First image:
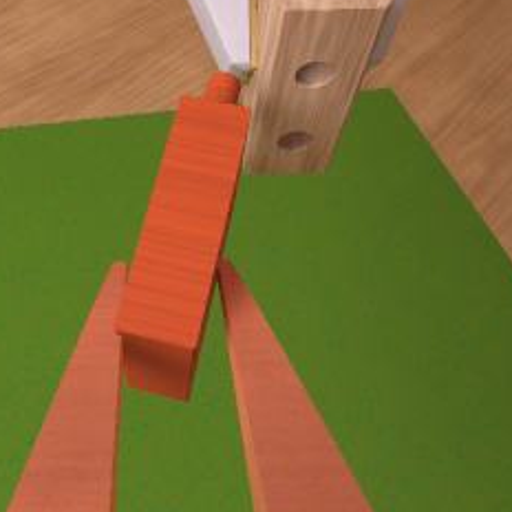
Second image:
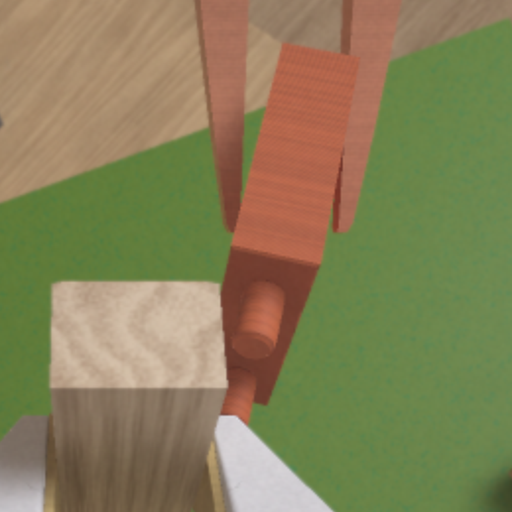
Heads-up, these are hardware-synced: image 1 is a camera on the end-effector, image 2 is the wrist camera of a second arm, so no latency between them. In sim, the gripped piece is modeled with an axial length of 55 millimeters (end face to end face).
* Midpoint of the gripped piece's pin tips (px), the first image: x=221, y=115
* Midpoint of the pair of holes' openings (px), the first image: x=304, y=110
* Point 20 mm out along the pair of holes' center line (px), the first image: x=316, y=194
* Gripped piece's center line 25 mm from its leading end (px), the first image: x=194, y=220
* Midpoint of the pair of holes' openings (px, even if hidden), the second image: x=128, y=398
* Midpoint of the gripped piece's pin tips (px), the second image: x=239, y=390
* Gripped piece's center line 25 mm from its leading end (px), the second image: x=266, y=267
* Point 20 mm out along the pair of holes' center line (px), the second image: x=125, y=293
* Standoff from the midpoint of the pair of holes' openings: 1.1 mm
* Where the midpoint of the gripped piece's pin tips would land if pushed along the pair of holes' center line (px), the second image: x=239, y=396
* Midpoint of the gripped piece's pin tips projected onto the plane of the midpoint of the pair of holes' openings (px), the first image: x=221, y=110
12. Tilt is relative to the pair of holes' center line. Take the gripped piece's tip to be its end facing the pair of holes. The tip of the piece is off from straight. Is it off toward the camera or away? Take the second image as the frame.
toward
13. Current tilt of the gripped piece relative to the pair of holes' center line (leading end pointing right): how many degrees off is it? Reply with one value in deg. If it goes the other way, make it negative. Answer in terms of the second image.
-15
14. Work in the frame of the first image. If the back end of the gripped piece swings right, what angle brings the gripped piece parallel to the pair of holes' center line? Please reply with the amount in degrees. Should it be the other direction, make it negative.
15
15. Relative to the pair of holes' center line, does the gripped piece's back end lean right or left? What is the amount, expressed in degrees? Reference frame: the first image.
15 degrees left
